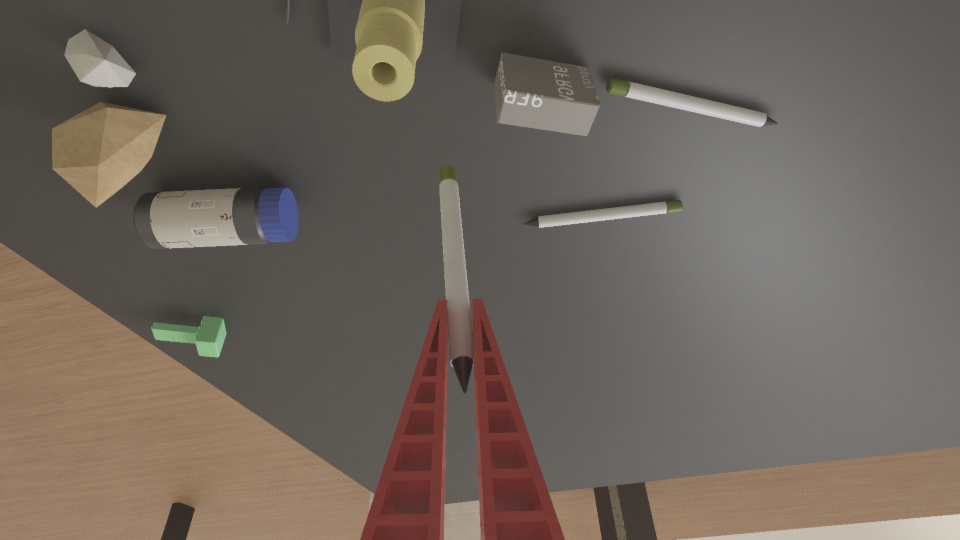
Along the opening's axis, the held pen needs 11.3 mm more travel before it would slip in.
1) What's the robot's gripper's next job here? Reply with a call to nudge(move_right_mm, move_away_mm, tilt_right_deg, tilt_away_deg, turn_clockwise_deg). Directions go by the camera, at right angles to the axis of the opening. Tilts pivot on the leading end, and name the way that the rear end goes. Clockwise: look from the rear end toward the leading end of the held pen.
nudge(-27.9, -34.0, -3, 3, 0)

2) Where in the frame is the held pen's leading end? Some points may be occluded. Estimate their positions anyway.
(447, 170)

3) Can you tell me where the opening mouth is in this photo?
(383, 74)

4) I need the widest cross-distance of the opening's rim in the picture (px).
25

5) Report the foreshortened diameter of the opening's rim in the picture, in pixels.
22

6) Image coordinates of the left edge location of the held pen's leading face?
(440, 170)

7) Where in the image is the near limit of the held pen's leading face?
(448, 165)

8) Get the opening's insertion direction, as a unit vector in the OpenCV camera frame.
[-0.03, -0.78, 0.63]

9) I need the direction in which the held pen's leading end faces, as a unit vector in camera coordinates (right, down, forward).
[-0.09, -0.75, 0.66]

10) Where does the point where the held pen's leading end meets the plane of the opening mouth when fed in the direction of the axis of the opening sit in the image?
(447, 153)
